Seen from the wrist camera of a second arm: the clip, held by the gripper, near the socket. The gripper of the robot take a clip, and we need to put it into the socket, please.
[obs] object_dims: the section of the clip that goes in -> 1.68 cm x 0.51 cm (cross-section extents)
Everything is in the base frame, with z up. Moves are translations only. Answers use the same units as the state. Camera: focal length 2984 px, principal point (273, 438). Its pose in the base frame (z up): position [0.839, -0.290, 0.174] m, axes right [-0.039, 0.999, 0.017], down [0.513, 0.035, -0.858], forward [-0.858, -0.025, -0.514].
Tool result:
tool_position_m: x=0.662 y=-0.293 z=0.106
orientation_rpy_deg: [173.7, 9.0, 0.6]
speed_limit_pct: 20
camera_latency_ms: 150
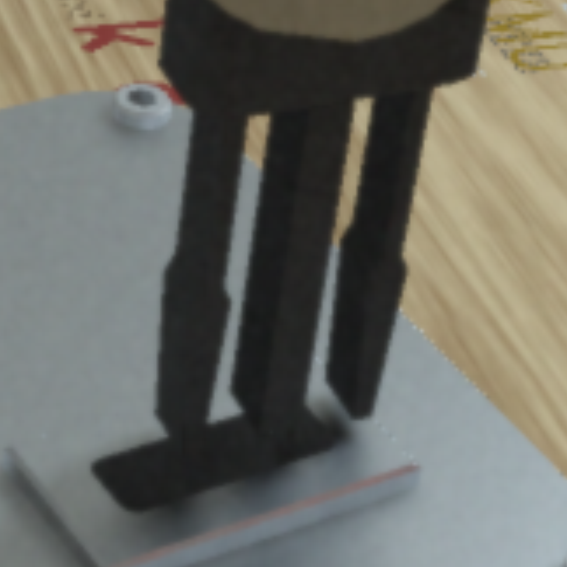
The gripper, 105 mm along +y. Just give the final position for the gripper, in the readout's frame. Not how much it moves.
x=0.662 y=-0.188 z=0.106
